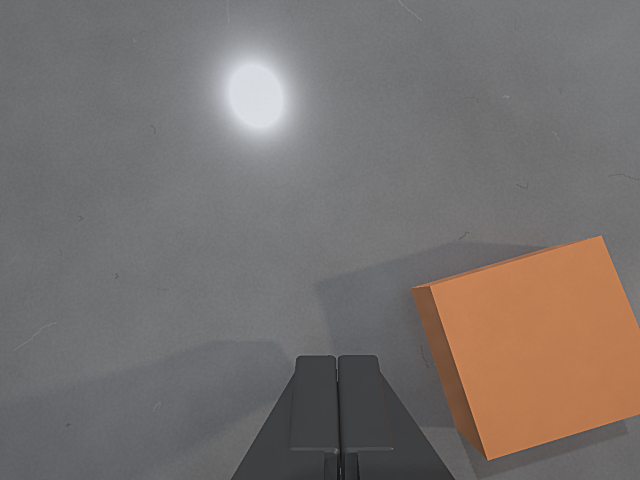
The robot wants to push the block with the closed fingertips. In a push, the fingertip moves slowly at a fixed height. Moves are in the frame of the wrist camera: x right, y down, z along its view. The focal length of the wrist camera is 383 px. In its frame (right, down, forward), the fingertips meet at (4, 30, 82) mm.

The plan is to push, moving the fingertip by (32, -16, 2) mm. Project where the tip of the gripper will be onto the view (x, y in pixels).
(484, 303)

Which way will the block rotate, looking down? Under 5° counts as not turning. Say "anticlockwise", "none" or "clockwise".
clockwise
